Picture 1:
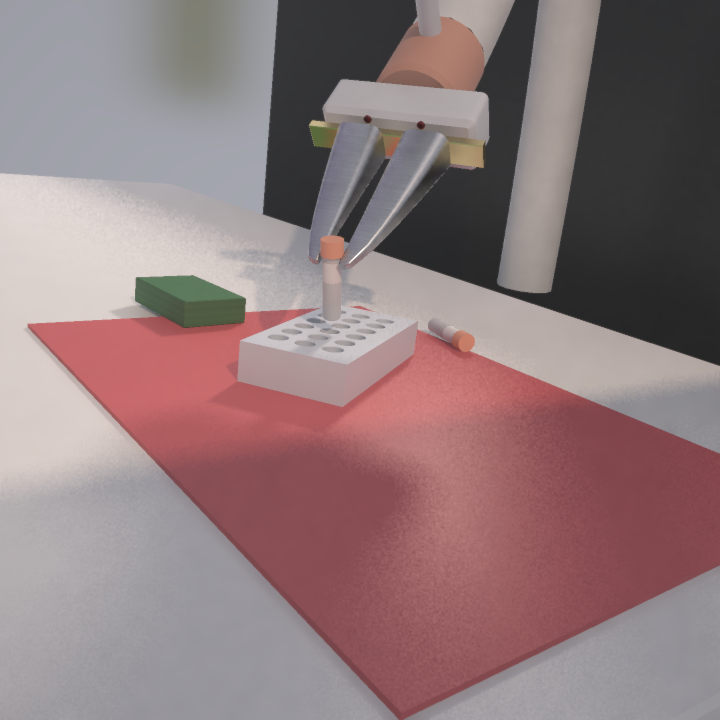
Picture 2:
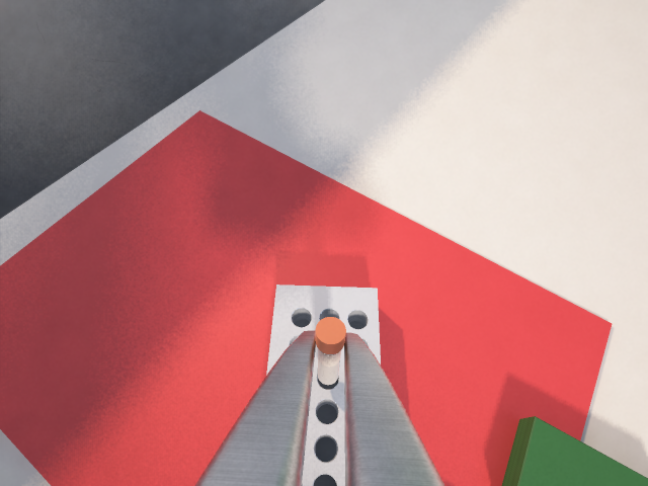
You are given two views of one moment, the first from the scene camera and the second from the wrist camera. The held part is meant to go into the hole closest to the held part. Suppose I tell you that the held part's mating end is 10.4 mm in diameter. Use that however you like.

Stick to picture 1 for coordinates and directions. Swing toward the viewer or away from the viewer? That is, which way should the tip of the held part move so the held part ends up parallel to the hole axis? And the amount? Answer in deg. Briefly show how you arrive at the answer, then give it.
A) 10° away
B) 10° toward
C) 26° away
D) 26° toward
If it were straight, the held part would be seen about 76° from end-on
It's seen about 66° from end-on
Its back end leans 76 - 66 = 10° toward the viewer, so its tip points away from the viewer
Final answer: B
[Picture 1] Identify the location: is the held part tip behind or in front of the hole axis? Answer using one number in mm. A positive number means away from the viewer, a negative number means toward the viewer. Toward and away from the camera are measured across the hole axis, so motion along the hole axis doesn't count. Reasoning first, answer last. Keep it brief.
Tip at (331, 317), hole at (329, 331)
Gap along the axis ≈ 8.0 mm
Pushed straight in, it lands at (330, 331)
Its miss has a component of 0.1 px away from the viewer
Scale that way ≈ 0.45 px/mm
Offset = 0.1 / 0.45 = 0.2 mm
Final answer: 0.2
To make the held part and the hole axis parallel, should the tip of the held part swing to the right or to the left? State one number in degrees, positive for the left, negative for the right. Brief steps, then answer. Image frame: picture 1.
Tip at (331, 317)
30 mm back along its center line: (332, 267)
If it were straight, that would be at (337, 264)
The difference has a component of 4.7 px to the left
At about 1.83 px/mm, that's 4.7 / 1.83 = 2.6 mm
Its back end leans asin(2.6 / 30) = 5° that way, so its tip points to the right
Final answer: 5
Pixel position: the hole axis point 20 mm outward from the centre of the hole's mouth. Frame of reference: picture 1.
(333, 296)
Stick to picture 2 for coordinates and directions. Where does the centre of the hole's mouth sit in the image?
(328, 377)
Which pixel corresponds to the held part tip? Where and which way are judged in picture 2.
(327, 375)
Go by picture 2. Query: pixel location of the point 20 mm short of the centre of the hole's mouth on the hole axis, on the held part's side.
(328, 369)
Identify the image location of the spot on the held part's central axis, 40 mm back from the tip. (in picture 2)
(330, 336)
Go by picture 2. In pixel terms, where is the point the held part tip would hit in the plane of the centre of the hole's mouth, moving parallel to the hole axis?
(327, 378)
